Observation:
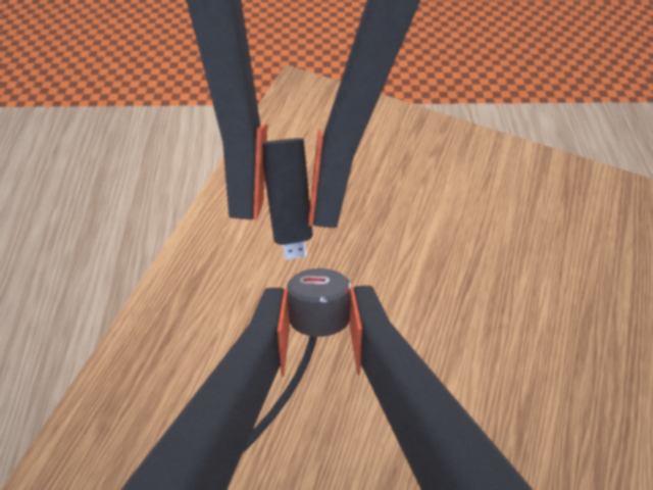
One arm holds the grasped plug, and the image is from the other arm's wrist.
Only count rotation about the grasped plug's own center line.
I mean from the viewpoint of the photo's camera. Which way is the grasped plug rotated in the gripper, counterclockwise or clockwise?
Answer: Counterclockwise

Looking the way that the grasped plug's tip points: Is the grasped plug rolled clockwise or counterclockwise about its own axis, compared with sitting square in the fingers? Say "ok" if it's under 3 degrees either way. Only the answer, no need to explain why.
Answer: Counterclockwise
